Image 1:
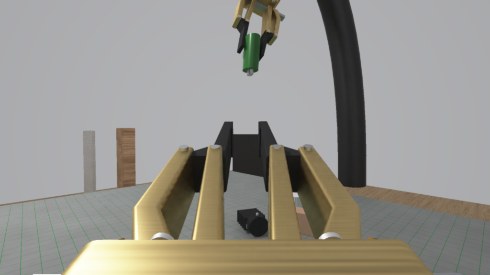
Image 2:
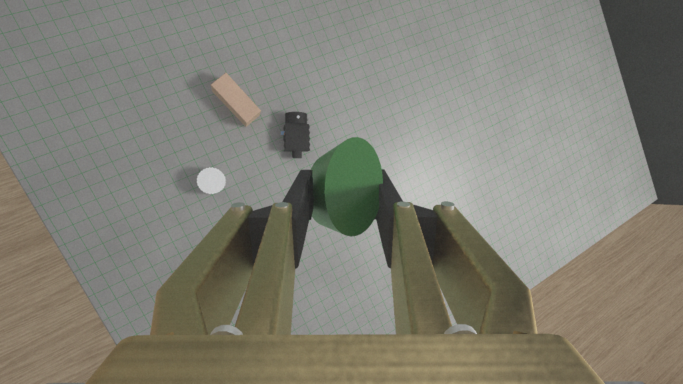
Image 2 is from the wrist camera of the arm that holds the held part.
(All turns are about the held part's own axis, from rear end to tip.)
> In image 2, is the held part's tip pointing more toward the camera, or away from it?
away
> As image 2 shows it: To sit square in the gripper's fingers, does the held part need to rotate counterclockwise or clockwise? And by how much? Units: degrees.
counterclockwise, 4°
